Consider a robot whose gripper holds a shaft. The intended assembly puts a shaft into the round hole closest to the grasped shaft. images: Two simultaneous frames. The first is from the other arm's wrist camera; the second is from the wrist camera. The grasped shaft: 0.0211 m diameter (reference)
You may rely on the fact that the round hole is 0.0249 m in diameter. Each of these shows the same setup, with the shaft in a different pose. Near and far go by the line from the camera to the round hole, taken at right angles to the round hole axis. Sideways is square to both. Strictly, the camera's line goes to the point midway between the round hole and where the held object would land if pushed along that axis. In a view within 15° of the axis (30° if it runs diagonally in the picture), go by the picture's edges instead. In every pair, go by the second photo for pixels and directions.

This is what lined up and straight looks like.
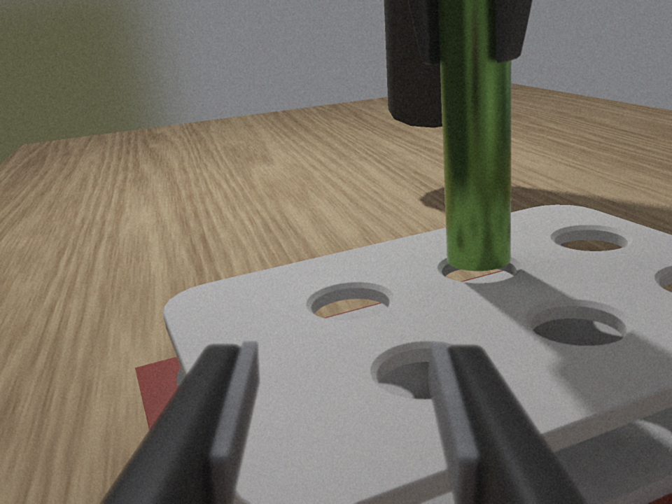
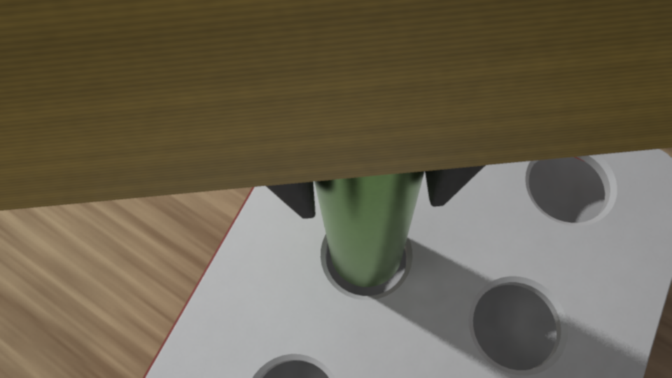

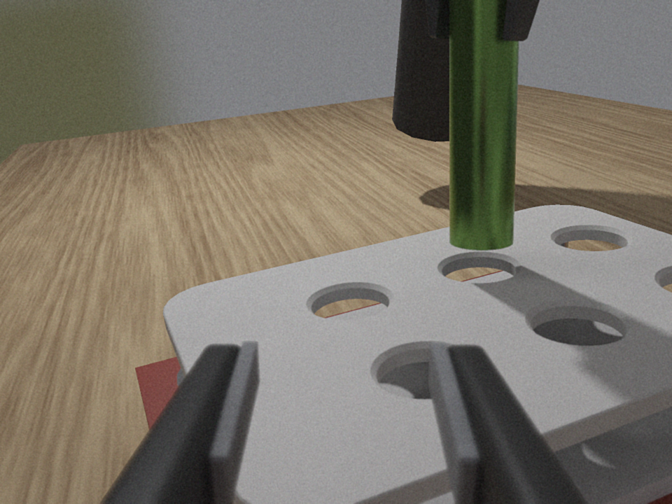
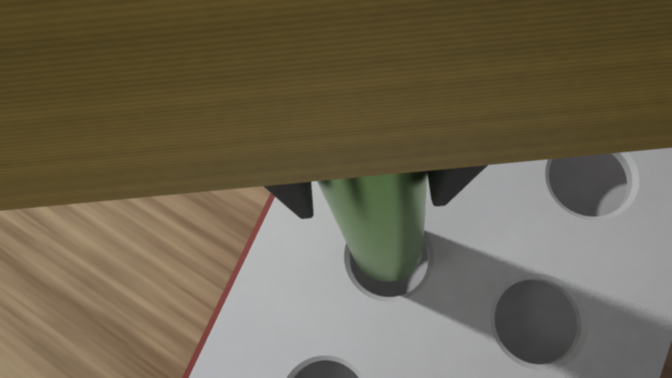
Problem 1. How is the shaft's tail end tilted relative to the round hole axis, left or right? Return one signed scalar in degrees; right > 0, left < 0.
-1.4
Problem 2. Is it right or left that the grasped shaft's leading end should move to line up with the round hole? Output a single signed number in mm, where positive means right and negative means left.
0.2
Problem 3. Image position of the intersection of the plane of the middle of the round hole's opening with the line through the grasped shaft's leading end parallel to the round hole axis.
[387, 249]
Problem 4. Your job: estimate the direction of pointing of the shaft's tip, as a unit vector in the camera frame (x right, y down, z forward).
[0.13, 0.33, 0.93]

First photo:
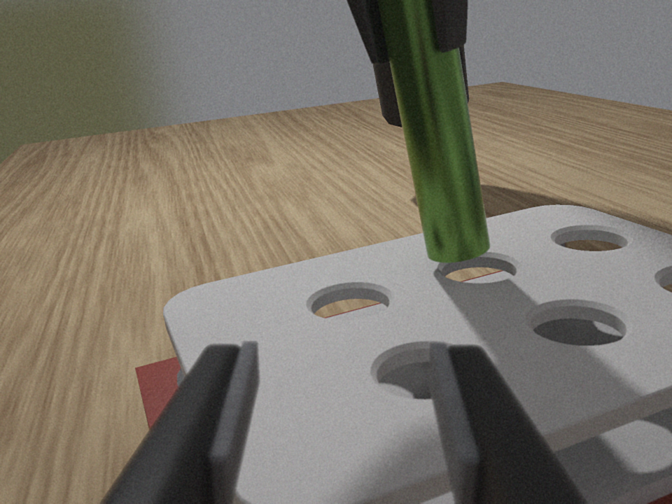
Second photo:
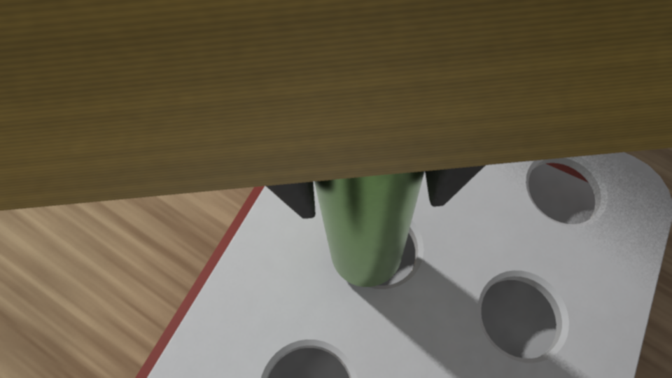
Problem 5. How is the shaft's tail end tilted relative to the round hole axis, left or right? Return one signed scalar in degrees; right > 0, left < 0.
-4.5
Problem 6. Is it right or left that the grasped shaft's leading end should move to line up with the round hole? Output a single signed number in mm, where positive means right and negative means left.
3.0
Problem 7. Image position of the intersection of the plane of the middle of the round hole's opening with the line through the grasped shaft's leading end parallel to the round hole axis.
[363, 258]
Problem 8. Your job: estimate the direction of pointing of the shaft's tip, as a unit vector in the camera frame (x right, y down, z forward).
[0.05, 0.35, 0.93]

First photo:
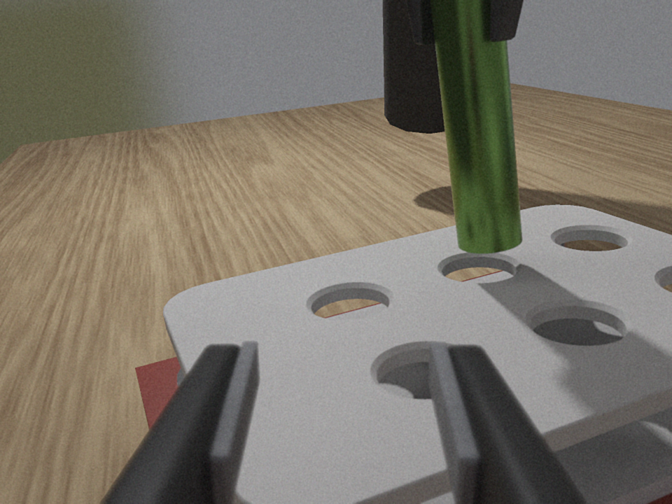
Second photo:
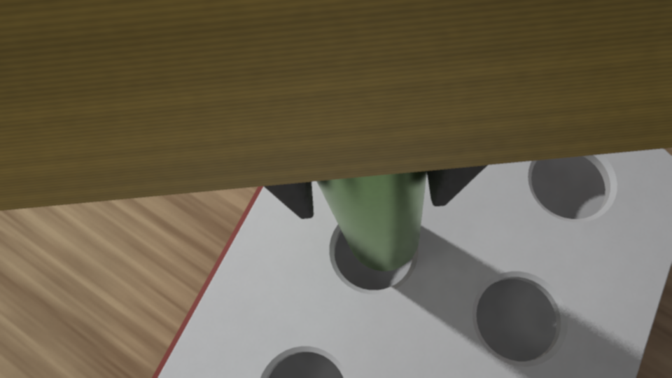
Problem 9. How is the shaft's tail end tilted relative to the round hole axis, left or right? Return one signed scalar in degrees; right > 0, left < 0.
-4.1
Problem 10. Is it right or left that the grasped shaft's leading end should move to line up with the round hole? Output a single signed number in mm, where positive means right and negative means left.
-3.0
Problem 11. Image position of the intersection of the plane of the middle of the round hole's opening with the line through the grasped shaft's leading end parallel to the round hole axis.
[382, 242]
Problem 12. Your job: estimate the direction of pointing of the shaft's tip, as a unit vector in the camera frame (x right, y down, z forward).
[0.12, 0.28, 0.95]

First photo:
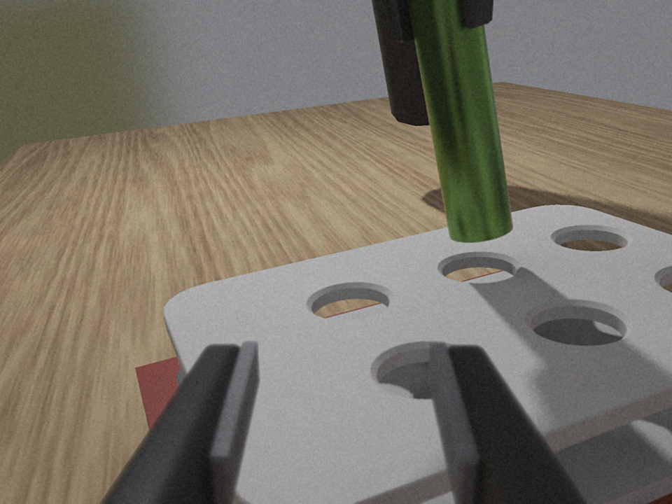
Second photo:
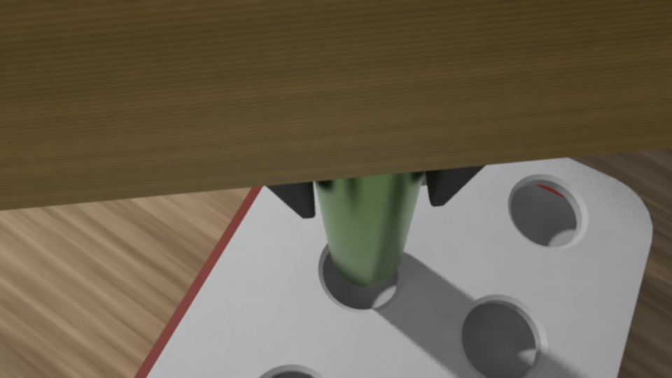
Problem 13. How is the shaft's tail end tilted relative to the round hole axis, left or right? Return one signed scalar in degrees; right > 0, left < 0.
-5.0
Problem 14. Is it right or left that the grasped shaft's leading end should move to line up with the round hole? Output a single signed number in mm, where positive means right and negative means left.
0.9
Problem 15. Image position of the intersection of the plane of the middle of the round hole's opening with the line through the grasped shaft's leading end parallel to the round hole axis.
[361, 263]
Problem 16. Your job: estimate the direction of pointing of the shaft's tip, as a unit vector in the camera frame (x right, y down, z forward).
[0.05, 0.35, 0.93]
